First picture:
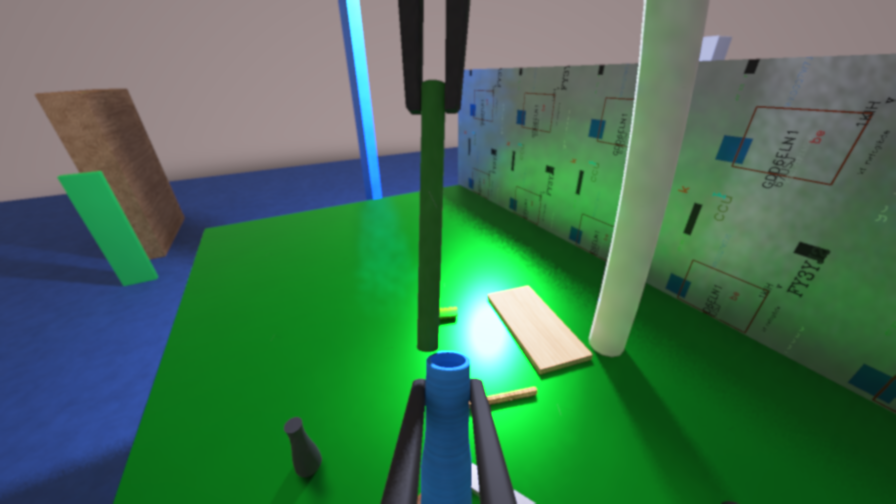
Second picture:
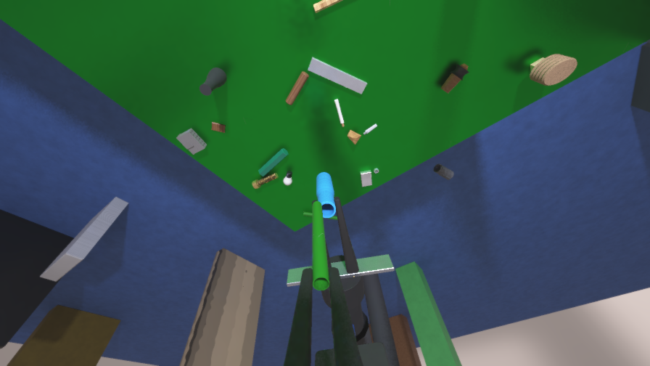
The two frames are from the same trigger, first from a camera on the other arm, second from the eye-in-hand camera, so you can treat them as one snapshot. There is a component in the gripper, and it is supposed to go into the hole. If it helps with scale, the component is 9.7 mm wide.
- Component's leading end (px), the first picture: (427, 347)
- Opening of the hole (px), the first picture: (448, 359)
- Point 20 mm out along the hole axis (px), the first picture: (449, 312)
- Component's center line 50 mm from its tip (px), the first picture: (430, 233)
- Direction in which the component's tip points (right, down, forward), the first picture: [-0.03, 0.99, 0.13]
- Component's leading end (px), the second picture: (317, 205)
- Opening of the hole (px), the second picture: (327, 210)
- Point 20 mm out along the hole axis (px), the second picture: (327, 218)
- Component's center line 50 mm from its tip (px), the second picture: (318, 230)
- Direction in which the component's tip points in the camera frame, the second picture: [-0.05, -0.32, 0.95]
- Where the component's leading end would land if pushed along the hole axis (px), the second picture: (317, 204)
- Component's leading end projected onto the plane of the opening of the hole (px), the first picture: (427, 351)
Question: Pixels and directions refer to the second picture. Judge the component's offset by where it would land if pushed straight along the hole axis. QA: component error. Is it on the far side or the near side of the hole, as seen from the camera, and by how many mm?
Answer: Near side, 6.5 mm
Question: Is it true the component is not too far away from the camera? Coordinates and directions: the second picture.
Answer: Yes
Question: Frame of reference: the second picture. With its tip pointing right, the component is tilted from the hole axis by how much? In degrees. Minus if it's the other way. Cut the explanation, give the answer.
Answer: -1
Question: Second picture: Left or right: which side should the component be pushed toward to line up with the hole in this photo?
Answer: right
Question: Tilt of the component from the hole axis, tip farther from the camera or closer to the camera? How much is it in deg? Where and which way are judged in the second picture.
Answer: Closer, 1°
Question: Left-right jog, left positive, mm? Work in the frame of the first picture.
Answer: -8.8 mm
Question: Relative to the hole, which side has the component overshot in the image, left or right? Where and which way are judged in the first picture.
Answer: Left
